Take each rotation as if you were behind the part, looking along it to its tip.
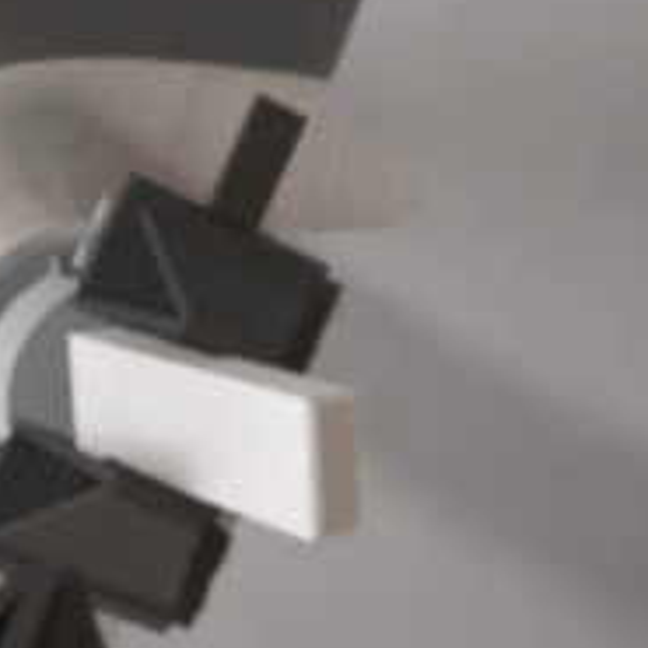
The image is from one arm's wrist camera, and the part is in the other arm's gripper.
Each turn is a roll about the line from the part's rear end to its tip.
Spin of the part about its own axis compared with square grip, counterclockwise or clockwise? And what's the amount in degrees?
30° clockwise
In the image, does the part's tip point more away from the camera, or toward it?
toward
